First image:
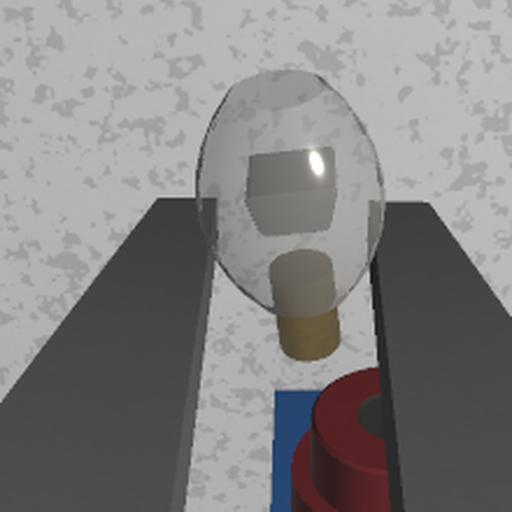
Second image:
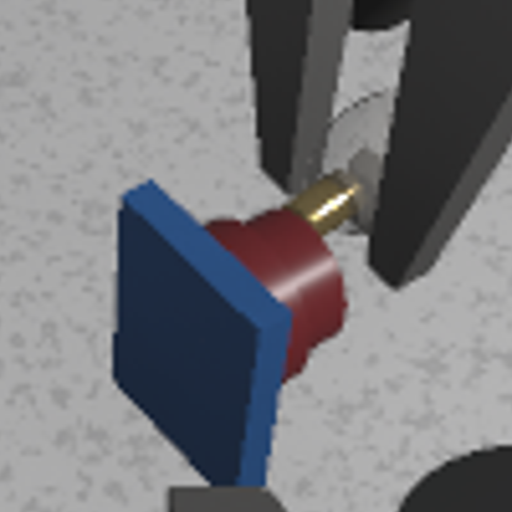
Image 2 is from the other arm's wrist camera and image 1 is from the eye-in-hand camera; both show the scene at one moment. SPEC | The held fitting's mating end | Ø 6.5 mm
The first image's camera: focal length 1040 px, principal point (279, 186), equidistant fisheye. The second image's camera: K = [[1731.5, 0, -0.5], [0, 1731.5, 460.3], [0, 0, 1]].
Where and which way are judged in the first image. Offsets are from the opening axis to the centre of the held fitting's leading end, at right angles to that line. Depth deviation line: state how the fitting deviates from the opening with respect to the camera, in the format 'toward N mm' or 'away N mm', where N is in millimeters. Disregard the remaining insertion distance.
away 3 mm
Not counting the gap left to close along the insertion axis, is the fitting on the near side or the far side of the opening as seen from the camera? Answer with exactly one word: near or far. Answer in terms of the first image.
far
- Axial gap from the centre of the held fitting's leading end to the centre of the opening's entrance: 7 mm
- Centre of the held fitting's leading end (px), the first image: (310, 343)
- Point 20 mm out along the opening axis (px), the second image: (422, 208)
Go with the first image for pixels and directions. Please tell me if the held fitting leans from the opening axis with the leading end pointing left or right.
Right
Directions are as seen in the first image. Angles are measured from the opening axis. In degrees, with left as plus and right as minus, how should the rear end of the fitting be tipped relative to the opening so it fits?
-8°
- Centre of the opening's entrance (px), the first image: (394, 415)
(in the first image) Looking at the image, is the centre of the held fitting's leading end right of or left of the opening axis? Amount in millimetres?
9 mm left
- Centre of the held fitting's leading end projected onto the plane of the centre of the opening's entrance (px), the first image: (309, 394)
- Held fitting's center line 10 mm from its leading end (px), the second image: (347, 190)
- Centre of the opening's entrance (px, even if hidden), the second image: (301, 273)
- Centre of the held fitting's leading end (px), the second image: (295, 226)
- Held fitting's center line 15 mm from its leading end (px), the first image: (294, 221)
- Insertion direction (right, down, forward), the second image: [-0.83, 0.45, -0.32]
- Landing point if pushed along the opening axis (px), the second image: (252, 248)
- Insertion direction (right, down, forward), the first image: [-0.01, 0.88, 0.48]
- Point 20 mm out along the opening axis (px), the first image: (409, 259)
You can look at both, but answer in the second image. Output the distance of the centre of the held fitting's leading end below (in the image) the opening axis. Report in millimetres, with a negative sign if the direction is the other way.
-6
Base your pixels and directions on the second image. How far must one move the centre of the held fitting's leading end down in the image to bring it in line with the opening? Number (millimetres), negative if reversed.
6
